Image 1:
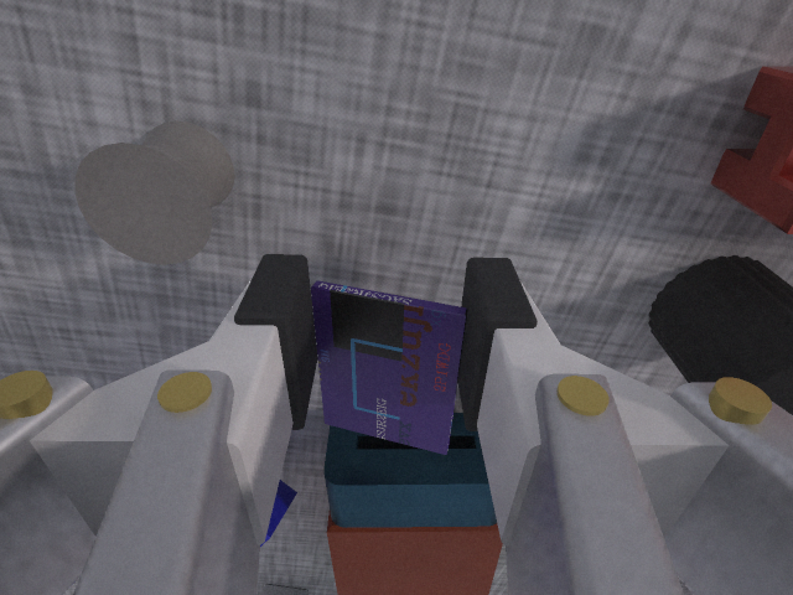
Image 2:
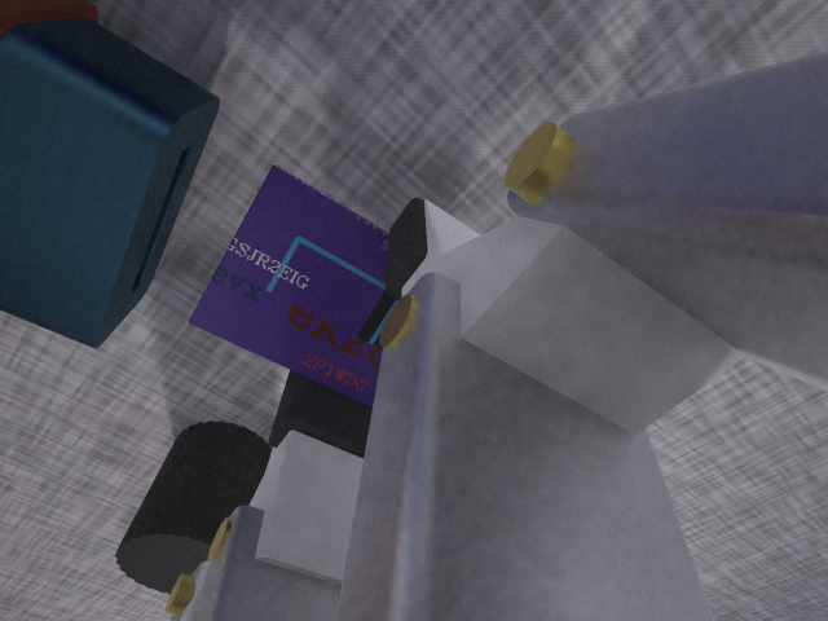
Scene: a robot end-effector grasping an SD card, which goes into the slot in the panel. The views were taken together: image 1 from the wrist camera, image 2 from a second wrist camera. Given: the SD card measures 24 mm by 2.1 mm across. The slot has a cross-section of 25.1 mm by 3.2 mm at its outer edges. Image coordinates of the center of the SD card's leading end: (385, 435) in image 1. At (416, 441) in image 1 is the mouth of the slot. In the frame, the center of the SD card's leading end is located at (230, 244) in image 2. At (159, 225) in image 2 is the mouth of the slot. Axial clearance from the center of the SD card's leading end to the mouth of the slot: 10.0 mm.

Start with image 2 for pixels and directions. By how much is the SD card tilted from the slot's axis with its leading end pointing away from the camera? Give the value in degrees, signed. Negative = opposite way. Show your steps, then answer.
If it were straight, the SD card would be seen about 86° from end-on
It's seen about 87° from end-on
Its tail end leans 87 - 86 = 1° further from the camera, so its leading end points nearer to the camera
So: -1

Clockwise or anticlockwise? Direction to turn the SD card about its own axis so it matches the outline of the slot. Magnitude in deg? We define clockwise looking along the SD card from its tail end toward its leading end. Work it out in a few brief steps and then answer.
Across its leading end, its midline runs from (189, 319) to (273, 163)
Matched to the slot, that would run from (197, 308) to (268, 169)
So it's rolled about 17° clockwise
So: anticlockwise, 17°

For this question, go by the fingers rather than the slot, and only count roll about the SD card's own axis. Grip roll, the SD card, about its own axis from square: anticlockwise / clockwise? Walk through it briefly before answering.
Across its leading end, its midline runs from (189, 319) to (273, 163)
Square in the fingers, that would run from (197, 308) to (268, 169)
So it's rolled about 17° clockwise
So: clockwise

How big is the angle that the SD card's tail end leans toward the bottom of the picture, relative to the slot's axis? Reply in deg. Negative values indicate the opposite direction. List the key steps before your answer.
Leading end at (230, 244)
20 mm back along its center line: (362, 315)
If it were straight, that would be at (364, 313)
The difference has a component of 1.7 px toward the bottom of the picture
At about 6.97 px/mm, that's 1.7 / 6.97 = 0.2 mm
Its tail end leans asin(0.2 / 20) = 1° that way, so its leading end points toward the top of the picture
So: 1

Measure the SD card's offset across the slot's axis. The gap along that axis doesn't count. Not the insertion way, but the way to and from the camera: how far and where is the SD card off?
8.6 mm too close to the camera

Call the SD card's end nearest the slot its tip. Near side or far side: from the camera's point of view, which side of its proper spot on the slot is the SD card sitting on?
Near side
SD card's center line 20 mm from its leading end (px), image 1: (386, 356)
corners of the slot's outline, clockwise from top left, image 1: (358, 435), (473, 434), (476, 447), (357, 448)
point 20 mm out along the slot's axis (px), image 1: (419, 374)
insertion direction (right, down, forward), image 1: [0.00, 0.81, 0.58]
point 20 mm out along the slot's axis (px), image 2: (290, 291)
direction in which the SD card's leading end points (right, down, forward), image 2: [-0.83, -0.46, -0.33]
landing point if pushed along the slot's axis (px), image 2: (152, 205)
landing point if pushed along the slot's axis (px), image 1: (386, 466)

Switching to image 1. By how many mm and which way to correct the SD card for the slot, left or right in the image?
6.3 mm right

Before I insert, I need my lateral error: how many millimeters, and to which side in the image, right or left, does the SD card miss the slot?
6.3 mm, left

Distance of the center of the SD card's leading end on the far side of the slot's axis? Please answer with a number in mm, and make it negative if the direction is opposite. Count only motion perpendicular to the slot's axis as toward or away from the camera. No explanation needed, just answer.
-6.2

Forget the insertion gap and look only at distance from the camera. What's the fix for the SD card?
Move it away from the camera.
